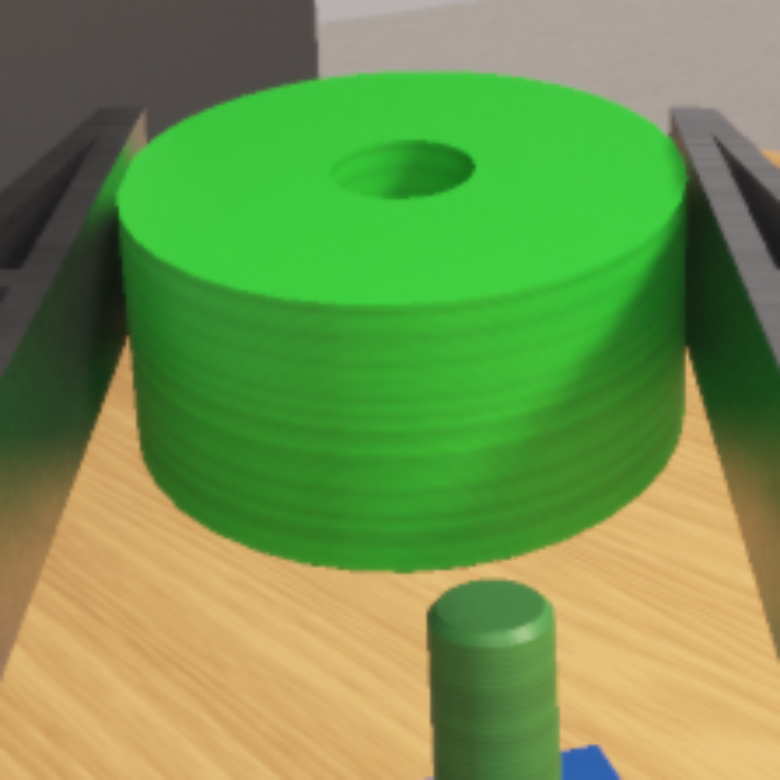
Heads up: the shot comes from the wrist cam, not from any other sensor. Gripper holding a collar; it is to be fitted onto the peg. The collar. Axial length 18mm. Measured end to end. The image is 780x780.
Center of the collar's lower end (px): (411, 402)
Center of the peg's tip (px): (490, 604)
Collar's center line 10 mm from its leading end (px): (406, 275)
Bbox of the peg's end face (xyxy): [436, 578, 544, 632]
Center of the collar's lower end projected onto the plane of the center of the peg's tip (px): (421, 622)
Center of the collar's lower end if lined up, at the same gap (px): (480, 388)

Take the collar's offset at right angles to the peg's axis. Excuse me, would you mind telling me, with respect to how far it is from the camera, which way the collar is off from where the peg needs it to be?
Too near the camera

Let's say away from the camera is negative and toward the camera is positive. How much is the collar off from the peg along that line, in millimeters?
+2.2 mm

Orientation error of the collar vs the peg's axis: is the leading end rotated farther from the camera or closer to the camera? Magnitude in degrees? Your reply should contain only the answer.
11° farther

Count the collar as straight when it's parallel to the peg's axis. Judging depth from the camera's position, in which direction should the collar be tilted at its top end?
Away from the camera's position
